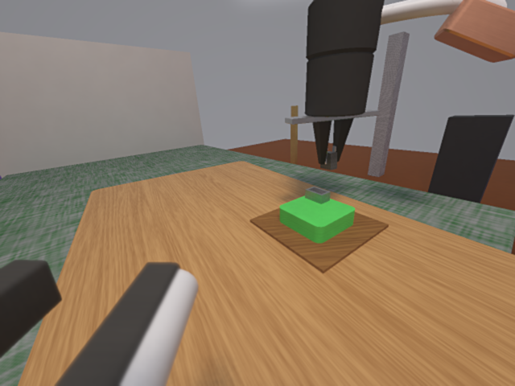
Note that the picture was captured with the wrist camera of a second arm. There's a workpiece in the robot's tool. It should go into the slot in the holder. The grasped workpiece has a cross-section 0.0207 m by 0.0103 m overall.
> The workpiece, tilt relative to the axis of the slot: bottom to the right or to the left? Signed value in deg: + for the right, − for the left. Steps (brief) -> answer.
Bottom at [328, 168]
20 mm back along its center line: [328, 153]
If it were straight, that would be at [329, 153]
The difference has a component of 1.1 px to the left
At about 0.81 px/mm, that's 1.1 / 0.81 = 1.4 mm
Its rear end leans asin(1.4 / 20) = 4° that way, so its bottom points to the right
Answer: 4
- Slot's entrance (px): [317, 190]
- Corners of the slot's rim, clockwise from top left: [308, 189], [314, 187], [327, 191], [321, 194]
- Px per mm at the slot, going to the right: 0.8
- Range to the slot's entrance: 28.8 cm
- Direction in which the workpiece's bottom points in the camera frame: [0.11, 0.95, 0.31]
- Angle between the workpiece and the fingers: 8 degrees
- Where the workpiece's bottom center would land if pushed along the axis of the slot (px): [326, 187]
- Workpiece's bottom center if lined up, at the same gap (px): [318, 171]
